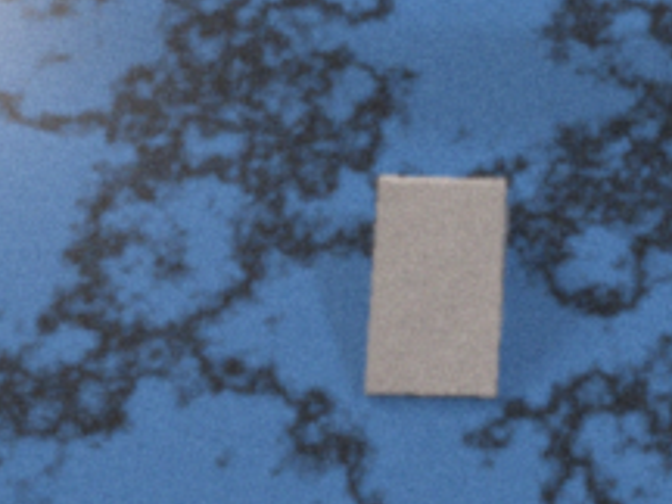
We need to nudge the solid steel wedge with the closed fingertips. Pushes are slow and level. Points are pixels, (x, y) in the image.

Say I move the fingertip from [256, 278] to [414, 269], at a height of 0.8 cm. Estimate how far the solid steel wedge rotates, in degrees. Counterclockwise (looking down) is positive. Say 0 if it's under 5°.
0
